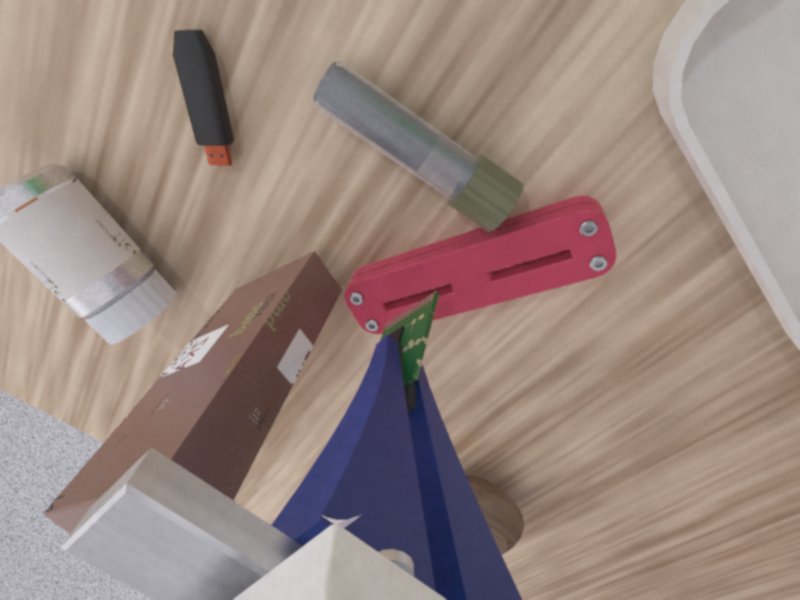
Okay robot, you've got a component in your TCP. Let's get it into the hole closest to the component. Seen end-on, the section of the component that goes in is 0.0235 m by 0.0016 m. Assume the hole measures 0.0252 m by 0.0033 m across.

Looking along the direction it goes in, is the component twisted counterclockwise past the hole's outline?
Yes.

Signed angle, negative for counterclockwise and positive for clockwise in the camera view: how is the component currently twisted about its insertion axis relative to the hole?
-21°

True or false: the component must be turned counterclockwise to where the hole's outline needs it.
False

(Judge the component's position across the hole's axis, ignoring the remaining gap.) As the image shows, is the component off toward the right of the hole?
No

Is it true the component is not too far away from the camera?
Yes

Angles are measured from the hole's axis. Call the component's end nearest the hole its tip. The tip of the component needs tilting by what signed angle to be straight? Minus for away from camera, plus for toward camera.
-6°

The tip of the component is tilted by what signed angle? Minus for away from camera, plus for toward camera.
+6°

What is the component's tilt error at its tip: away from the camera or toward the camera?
The tip is off by 6° toward the camera.
